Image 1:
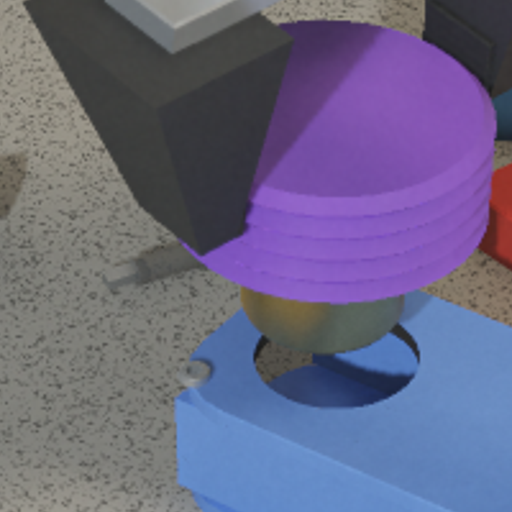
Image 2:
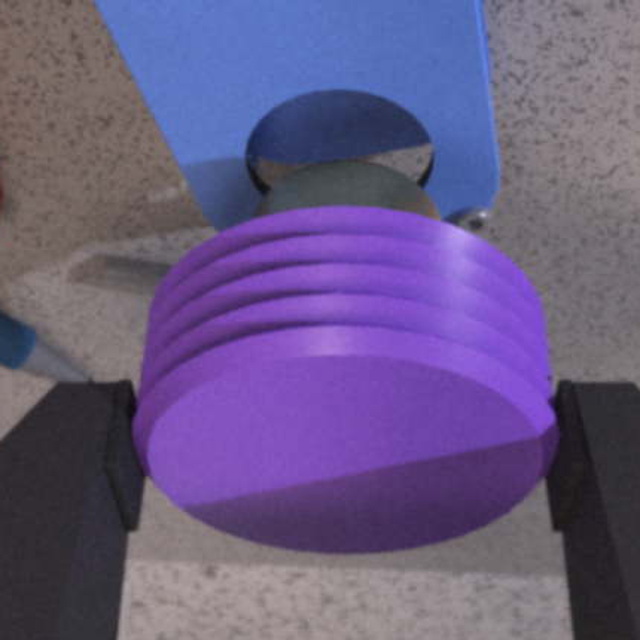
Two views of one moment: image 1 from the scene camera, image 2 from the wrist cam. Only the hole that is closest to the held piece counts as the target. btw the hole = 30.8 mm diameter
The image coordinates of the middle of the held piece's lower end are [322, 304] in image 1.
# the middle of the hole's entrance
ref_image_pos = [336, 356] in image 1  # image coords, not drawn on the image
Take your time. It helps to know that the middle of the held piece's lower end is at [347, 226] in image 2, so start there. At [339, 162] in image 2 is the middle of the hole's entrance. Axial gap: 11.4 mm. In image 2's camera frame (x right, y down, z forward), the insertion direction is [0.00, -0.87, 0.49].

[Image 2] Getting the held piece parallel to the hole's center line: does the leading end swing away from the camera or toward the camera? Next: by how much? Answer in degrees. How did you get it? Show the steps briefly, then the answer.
If it were straight, the held piece would be seen about 50° from end-on
It's seen about 47° from end-on
Its tail end leans 50 - 47 = 3° toward the camera, so its leading end points away from the camera
So: Toward, 3 deg
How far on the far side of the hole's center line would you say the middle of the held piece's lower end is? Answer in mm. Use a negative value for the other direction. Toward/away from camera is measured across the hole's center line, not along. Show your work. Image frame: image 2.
Image 2: leading end at [347, 226], hole at [339, 162]
Image 1: leading end at [322, 304], hole at [336, 356]
Let g be the gap along the axis, d the offset away from image 2's camera, and s the offset to the right in image 2
s ≈ 1.3 mm
In image 2 it looks 10.0 mm out along the axis: 0.72 g + 0.69 d = 10.0
In image 1 it looks -2.7 mm across the axis (right is positive): -0.68 d - 0.73 s = -2.7
Solving: g = 11.4 mm, d = 2.6 mm
So: 2.6
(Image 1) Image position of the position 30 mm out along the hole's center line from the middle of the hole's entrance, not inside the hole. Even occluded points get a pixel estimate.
[336, 224]
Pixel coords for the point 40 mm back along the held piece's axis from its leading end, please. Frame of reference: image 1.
[330, 127]
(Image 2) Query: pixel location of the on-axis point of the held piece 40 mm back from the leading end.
[345, 440]
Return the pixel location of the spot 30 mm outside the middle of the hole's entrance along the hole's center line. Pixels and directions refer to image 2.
[338, 312]
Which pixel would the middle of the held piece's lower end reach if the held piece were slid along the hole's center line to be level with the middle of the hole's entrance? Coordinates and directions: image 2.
[347, 173]
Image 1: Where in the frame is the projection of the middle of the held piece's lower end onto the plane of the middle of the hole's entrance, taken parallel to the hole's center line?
[322, 353]
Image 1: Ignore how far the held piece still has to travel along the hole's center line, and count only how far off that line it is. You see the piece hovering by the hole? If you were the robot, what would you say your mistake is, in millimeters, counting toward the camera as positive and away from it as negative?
-0.9 mm
